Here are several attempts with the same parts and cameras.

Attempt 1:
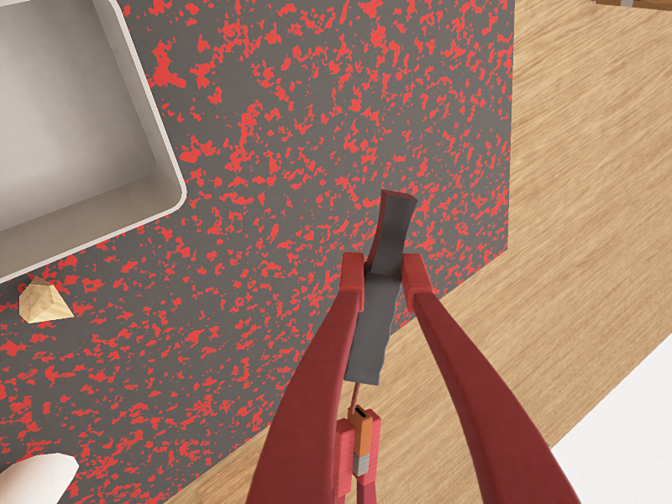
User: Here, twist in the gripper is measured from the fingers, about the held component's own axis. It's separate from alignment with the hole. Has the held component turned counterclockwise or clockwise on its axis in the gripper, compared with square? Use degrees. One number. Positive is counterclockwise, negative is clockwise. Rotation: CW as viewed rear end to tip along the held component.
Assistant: +4.1
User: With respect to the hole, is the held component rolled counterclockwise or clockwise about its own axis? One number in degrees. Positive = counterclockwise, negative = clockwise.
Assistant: -31.4
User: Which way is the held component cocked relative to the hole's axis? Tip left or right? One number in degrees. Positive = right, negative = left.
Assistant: -7.2
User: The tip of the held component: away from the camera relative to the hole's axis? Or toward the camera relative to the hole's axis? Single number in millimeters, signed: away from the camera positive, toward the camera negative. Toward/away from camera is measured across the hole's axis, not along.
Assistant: -3
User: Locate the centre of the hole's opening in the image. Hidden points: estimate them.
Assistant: (360, 412)
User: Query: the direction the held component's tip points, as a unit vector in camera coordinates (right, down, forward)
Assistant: [-0.18, 0.95, 0.24]

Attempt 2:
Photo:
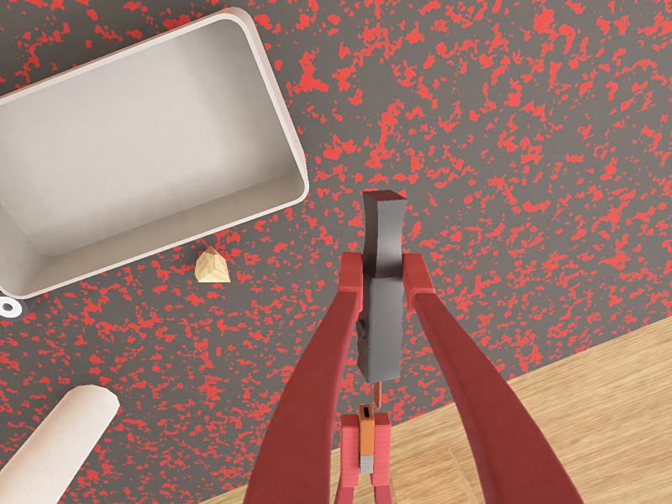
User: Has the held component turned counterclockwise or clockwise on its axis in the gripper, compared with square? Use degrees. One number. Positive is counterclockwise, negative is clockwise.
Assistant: +18.4
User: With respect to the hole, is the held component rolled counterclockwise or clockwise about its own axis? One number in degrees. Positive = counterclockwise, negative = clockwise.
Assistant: +12.3
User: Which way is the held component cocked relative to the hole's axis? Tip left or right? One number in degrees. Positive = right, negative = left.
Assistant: 0.0
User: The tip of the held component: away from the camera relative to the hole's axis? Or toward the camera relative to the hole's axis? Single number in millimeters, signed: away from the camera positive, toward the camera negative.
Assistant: +1
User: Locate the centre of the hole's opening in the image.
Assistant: (366, 412)
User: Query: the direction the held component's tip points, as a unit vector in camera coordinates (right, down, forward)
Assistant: [0.00, 0.94, 0.34]

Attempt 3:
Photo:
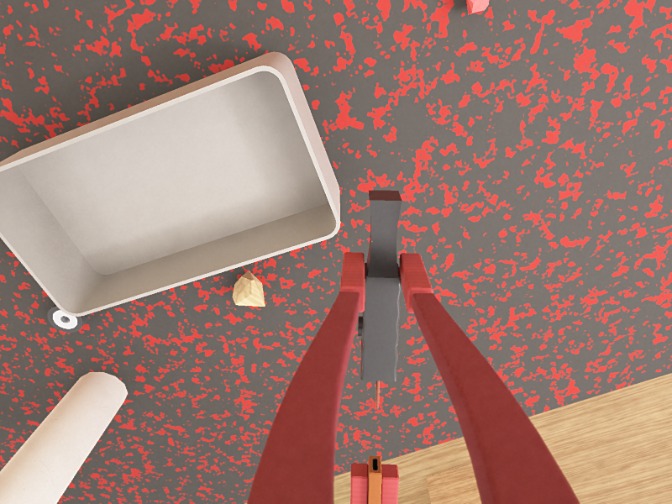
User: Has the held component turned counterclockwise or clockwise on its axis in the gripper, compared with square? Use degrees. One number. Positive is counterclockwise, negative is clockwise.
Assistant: 0.0
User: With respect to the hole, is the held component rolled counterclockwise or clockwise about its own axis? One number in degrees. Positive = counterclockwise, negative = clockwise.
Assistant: 0.0
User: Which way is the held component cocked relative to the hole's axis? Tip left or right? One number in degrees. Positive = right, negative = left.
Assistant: 0.0
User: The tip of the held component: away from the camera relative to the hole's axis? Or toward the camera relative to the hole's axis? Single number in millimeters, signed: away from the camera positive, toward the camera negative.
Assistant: 0
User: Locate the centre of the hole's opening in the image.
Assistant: (375, 464)
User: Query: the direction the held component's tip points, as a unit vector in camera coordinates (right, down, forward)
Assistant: [0.00, 0.94, 0.34]

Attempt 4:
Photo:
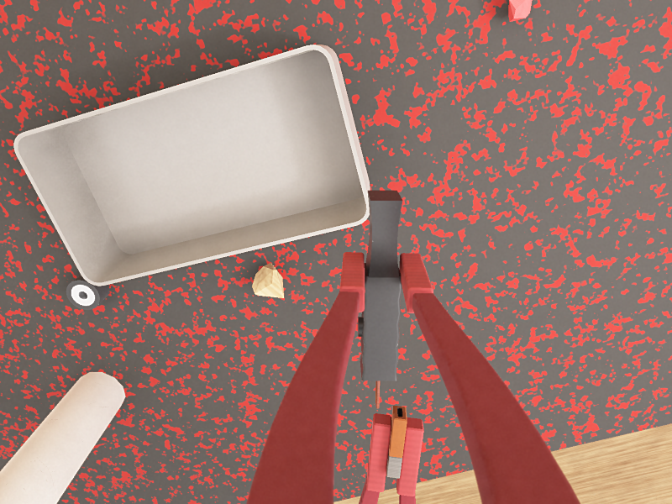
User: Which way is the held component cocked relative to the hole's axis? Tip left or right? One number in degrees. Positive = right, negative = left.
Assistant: +3.5
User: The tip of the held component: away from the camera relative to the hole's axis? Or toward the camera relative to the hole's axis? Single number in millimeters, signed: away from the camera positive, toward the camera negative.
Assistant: -2
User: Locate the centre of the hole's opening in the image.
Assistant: (400, 412)
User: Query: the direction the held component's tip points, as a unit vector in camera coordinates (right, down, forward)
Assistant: [0.00, 0.94, 0.34]

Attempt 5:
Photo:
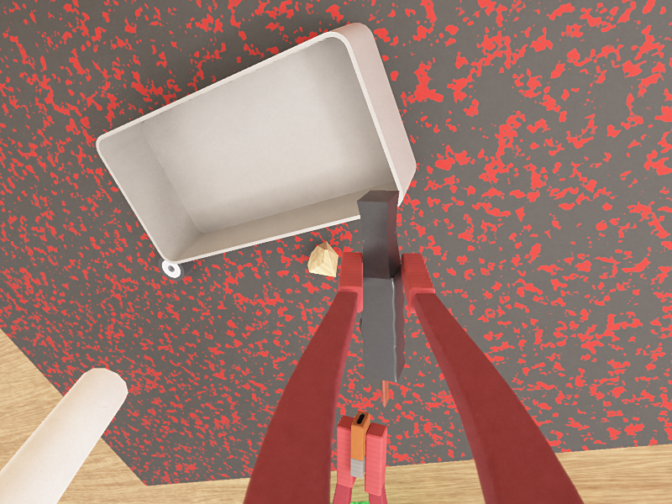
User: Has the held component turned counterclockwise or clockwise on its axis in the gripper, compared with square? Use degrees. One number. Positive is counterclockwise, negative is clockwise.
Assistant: -18.5
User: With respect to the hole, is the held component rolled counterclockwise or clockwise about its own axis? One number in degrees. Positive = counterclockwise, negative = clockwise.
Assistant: -0.7
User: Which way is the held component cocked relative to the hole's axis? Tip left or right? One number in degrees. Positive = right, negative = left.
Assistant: +3.6
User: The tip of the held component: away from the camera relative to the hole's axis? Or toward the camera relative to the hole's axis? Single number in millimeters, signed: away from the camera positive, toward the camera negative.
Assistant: -2
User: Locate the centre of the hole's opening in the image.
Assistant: (360, 418)
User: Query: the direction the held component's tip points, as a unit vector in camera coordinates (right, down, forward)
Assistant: [0.07, 0.93, 0.35]

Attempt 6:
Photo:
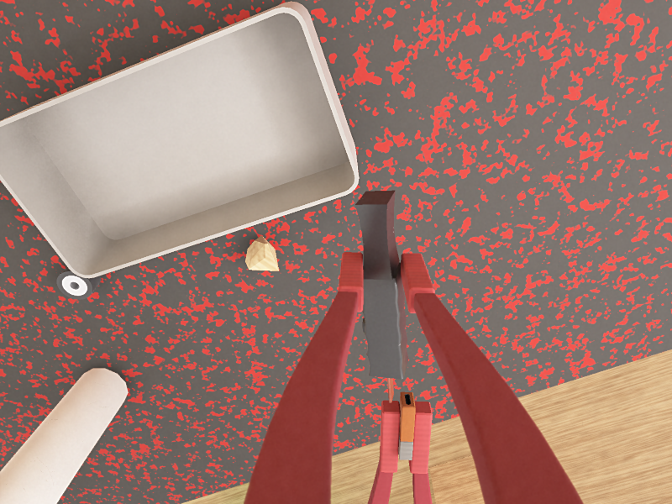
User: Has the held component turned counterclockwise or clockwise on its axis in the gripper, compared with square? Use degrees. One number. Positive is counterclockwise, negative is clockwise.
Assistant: -13.6
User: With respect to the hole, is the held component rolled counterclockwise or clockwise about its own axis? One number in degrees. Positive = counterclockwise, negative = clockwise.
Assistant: -13.8
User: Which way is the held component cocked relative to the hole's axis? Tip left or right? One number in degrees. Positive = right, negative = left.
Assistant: +5.6
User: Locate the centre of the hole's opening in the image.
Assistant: (407, 399)
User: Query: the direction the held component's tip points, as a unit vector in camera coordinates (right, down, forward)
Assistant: [0.11, 0.92, 0.39]

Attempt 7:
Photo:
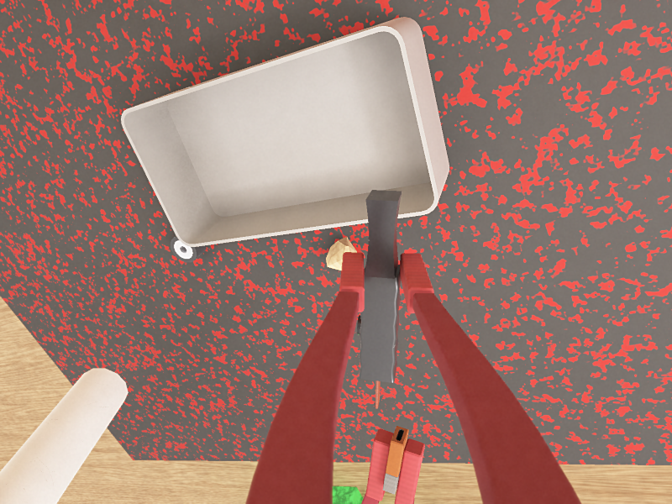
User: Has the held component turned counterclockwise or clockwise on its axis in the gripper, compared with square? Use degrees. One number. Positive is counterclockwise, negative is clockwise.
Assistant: -9.1
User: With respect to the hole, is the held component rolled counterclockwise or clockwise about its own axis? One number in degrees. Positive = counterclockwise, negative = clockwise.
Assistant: +9.3
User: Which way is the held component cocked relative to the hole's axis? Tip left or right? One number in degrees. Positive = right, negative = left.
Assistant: +5.3
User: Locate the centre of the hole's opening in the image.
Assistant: (400, 434)
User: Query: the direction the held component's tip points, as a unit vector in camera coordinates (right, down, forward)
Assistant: [0.00, 0.94, 0.34]

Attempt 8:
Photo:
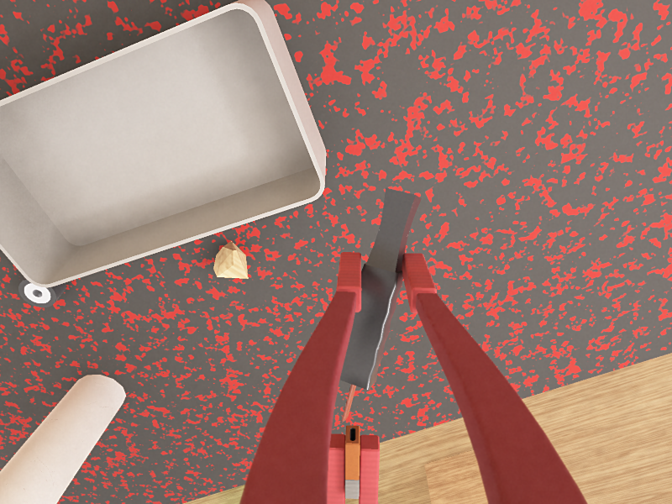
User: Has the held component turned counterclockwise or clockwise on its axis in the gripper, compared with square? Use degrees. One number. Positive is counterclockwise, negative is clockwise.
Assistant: -15.1
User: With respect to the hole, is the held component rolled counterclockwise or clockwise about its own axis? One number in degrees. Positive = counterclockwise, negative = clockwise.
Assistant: -17.0
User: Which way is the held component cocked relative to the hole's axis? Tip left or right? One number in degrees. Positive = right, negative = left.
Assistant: -13.7
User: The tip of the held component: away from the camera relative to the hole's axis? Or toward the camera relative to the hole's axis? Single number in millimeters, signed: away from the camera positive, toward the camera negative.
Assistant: 0
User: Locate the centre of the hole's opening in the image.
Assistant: (352, 434)
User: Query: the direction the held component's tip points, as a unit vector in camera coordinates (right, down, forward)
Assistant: [-0.24, 0.96, 0.10]
